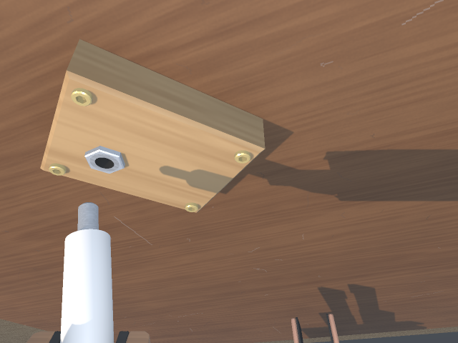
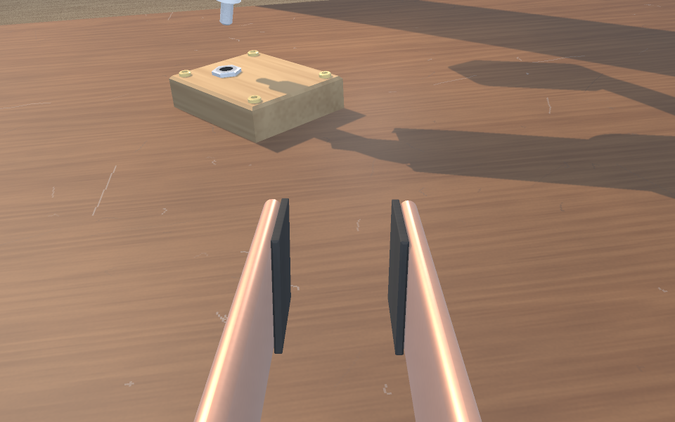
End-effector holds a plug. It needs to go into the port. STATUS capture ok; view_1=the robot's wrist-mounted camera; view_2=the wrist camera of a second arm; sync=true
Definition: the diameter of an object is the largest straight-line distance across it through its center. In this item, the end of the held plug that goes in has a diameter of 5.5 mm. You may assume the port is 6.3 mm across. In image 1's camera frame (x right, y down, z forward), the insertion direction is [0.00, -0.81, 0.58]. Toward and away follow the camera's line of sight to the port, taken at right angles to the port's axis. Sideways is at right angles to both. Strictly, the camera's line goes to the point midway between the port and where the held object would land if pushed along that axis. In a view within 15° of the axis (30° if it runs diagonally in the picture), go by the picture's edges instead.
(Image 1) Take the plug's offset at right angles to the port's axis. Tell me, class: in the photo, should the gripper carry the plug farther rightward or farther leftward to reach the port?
It should carry it farther rightward.
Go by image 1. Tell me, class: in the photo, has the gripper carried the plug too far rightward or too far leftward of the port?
It has carried it too far leftward.
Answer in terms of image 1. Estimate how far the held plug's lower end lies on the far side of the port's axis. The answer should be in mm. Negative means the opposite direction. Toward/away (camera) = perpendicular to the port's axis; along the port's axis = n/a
-4.4
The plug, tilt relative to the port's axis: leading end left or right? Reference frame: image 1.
Left
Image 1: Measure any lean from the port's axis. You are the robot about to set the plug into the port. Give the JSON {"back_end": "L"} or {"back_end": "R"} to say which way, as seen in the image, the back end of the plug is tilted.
{"back_end": "R"}
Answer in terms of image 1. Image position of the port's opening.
(104, 163)
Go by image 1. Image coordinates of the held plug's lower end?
(88, 205)
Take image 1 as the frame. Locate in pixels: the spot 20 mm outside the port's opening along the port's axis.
(91, 215)
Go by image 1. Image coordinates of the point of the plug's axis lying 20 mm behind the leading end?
(88, 270)
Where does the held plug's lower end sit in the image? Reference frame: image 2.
(225, 23)
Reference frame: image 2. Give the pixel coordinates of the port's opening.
(226, 68)
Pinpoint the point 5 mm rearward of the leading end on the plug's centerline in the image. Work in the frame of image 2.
(226, 12)
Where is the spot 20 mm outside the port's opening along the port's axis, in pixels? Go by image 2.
(220, 24)
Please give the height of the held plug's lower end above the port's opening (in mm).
19.2
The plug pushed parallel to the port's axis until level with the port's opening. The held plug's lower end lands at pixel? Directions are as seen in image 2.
(231, 65)
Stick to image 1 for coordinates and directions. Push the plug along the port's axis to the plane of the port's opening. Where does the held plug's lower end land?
(102, 154)
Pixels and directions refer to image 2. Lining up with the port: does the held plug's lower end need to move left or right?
Left
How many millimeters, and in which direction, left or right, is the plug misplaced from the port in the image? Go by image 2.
2.5 mm, right
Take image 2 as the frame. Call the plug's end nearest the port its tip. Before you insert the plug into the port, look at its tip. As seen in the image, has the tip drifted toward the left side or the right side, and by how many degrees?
The left side, 11 degrees
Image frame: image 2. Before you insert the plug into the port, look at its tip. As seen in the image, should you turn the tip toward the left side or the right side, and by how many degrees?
The right side, 11 degrees
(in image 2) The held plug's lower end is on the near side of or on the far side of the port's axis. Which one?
Far side
